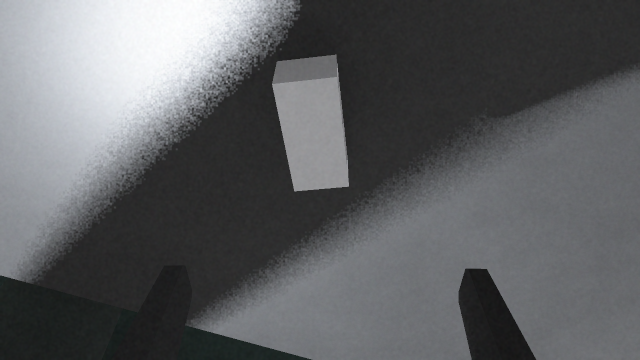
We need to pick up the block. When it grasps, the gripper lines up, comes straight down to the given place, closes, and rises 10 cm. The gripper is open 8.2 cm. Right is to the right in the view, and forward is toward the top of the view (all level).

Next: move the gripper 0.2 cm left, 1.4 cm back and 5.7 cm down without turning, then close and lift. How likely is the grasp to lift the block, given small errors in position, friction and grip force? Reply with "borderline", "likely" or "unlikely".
borderline

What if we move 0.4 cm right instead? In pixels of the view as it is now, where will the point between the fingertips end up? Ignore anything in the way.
(339, 279)

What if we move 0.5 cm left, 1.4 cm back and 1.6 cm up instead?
(306, 352)

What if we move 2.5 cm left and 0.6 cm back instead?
(242, 290)
